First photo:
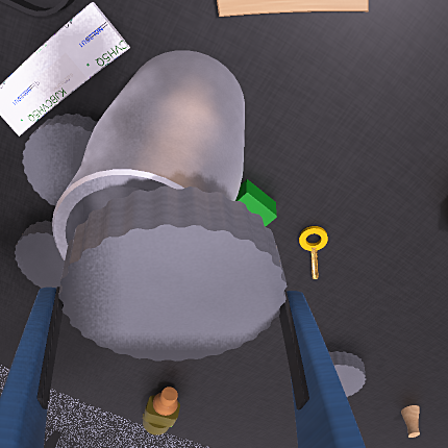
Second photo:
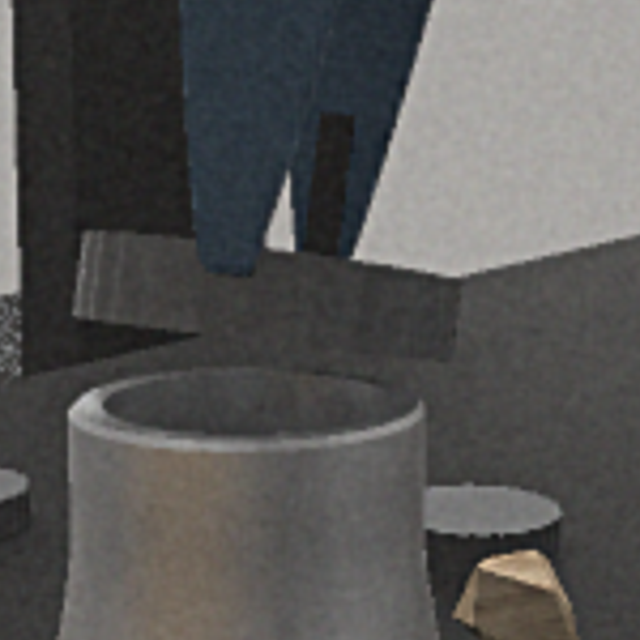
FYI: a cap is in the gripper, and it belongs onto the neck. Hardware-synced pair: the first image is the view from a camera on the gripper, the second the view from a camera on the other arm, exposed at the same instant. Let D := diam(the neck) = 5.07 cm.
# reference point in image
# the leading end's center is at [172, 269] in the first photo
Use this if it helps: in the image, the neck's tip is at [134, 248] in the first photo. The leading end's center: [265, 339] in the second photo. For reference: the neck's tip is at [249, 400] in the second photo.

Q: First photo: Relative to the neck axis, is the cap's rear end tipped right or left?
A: right
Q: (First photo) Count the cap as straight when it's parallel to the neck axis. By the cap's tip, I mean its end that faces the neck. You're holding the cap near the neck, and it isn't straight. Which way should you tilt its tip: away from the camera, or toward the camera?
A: away
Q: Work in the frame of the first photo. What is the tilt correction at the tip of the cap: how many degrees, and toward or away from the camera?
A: 3° away from the camera
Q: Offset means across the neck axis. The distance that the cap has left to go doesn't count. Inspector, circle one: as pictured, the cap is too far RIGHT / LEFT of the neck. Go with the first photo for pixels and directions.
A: Right
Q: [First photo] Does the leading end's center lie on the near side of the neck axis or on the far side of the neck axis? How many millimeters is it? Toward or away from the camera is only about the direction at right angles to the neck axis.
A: 3 mm to the near side
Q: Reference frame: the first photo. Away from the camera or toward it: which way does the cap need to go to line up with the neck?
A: away
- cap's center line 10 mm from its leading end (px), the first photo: [173, 299]
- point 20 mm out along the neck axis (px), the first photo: [115, 300]
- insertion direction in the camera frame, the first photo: [0.19, -0.61, 0.77]
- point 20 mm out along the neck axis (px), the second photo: [249, 262]
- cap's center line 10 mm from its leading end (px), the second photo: [273, 273]
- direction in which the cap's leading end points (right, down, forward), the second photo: [-0.12, 0.99, -0.03]
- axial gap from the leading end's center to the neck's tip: 7 mm
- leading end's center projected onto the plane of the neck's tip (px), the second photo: [265, 383]
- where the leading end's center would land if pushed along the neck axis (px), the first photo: [176, 253]
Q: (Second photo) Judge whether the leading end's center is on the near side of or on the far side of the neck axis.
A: far side
